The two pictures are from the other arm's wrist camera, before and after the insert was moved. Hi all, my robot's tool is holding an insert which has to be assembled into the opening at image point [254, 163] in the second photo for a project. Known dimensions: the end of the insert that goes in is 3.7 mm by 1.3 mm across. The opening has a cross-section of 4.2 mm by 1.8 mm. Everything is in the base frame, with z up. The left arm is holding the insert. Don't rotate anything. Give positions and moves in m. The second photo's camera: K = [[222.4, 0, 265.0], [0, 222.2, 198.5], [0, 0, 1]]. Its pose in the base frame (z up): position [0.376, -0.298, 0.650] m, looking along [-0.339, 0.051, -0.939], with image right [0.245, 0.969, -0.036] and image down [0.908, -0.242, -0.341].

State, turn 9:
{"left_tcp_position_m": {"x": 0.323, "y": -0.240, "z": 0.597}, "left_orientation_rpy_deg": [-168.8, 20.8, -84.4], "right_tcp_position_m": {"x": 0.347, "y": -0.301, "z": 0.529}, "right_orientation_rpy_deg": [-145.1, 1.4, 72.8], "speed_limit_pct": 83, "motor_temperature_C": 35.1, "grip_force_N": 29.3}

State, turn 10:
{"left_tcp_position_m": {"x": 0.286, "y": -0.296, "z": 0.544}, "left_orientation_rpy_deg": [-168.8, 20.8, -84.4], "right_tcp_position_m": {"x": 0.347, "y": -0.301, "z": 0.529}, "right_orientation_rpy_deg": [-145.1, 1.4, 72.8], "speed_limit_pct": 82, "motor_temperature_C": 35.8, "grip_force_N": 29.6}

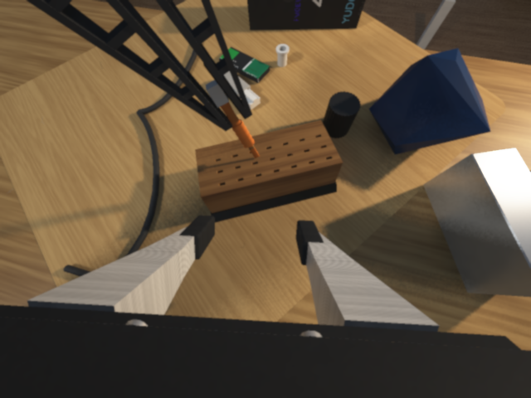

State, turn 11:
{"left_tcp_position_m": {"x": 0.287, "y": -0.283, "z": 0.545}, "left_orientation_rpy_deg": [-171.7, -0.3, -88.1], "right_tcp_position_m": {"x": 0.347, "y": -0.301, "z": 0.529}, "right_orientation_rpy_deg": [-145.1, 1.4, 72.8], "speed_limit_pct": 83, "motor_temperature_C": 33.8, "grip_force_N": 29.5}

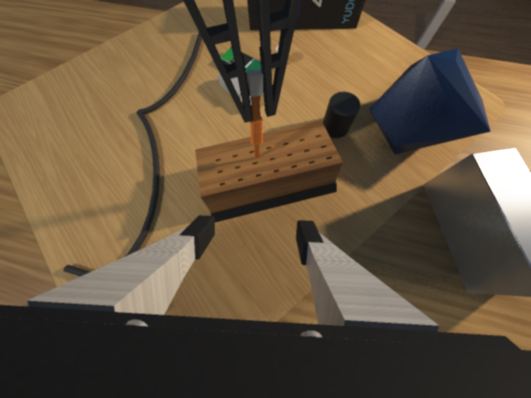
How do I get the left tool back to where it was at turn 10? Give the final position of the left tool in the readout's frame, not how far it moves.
{"x": 0.286, "y": -0.296, "z": 0.544}
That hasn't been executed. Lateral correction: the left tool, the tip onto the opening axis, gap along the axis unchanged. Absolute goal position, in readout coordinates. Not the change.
{"x": 0.291, "y": -0.286, "z": 0.546}
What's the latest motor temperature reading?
33.8 C
